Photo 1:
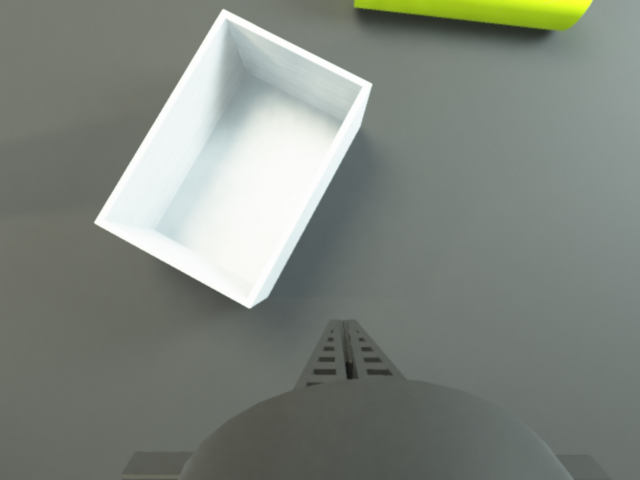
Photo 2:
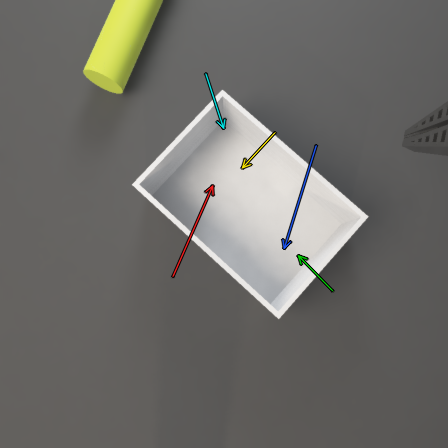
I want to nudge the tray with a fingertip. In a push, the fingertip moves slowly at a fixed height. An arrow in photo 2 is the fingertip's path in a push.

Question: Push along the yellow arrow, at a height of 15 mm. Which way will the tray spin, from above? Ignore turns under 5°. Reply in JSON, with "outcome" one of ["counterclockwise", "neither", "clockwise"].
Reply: {"outcome": "counterclockwise"}
